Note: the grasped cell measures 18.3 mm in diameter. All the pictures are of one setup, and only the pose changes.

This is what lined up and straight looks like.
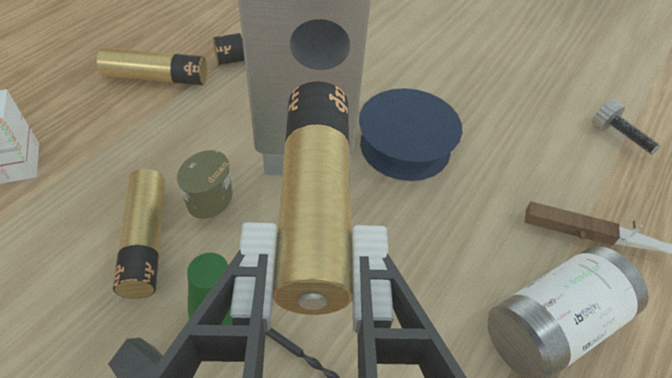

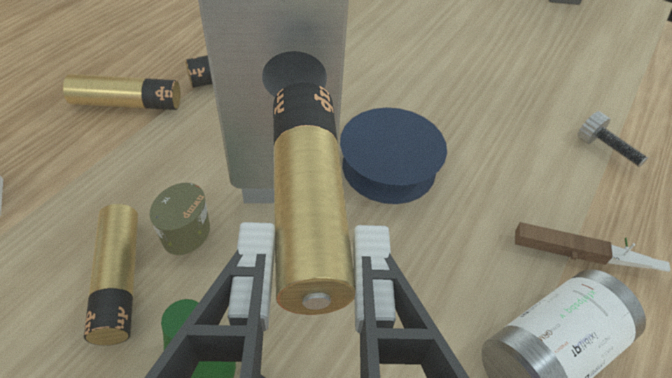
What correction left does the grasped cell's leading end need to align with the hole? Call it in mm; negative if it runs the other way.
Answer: 2.6
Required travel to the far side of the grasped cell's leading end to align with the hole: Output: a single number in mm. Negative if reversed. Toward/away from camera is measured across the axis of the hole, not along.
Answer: -0.6
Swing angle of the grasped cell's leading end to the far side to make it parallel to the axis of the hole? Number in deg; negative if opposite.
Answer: 0.0
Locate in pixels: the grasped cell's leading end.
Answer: (303, 105)
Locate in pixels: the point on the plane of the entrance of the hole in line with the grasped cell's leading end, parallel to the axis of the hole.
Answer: (302, 79)
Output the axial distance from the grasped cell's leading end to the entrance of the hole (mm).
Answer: 12.0 mm

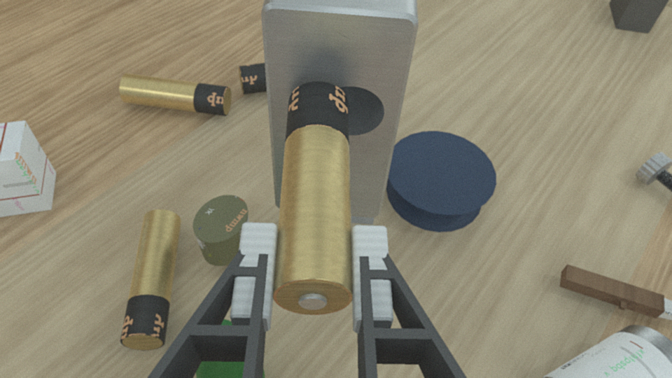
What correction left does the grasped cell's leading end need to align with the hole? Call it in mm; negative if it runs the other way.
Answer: -10.3
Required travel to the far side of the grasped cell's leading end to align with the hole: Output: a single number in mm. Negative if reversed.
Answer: 3.5
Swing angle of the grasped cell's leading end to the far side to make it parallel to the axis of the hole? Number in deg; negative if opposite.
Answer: 0.0
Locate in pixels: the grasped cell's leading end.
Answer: (318, 103)
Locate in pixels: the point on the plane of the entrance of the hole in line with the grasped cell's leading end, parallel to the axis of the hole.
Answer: (318, 100)
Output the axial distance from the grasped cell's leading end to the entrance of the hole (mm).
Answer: 1.5 mm

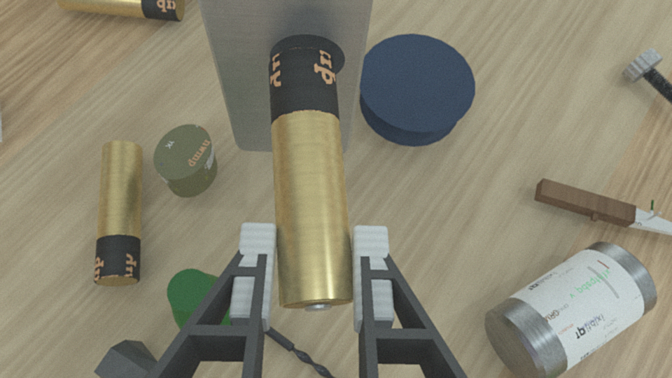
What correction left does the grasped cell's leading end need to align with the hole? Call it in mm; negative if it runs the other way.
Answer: -1.5
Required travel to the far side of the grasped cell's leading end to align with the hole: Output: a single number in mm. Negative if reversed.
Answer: -1.0
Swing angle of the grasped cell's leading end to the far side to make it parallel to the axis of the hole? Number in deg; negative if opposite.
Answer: 5.5
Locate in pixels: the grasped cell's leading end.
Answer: (301, 65)
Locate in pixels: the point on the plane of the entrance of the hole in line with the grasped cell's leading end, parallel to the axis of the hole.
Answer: (301, 61)
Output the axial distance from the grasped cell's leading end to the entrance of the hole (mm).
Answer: 1.3 mm

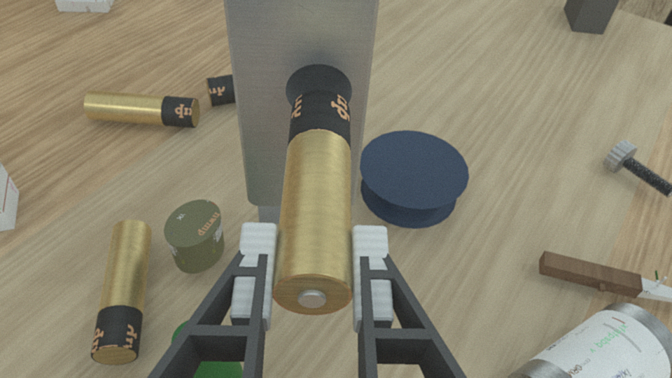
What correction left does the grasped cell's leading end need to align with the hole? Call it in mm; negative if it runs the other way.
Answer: 0.7
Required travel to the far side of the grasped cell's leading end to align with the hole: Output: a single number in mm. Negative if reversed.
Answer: -4.2
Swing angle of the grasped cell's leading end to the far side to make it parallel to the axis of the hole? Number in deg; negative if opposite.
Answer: -0.6
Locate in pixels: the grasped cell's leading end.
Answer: (320, 113)
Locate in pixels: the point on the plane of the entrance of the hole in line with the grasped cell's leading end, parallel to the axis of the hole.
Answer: (321, 102)
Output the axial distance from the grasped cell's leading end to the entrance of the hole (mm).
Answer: 5.0 mm
